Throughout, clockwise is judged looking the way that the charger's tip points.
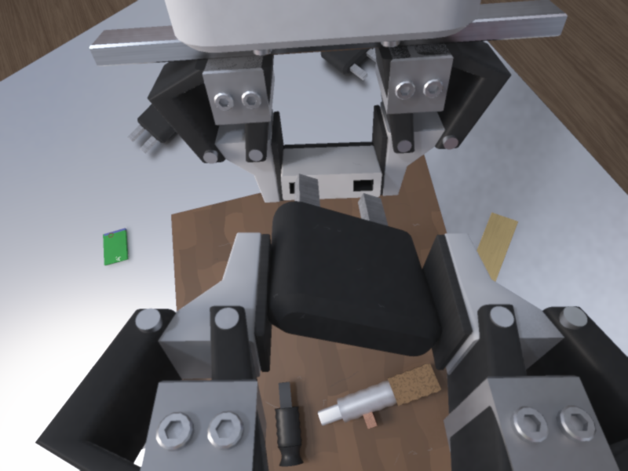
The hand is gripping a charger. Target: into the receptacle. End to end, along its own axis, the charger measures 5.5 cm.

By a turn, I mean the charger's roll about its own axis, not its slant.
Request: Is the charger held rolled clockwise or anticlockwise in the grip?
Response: clockwise

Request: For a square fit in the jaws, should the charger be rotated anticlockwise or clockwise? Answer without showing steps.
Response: anticlockwise

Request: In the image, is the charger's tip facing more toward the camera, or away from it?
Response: away
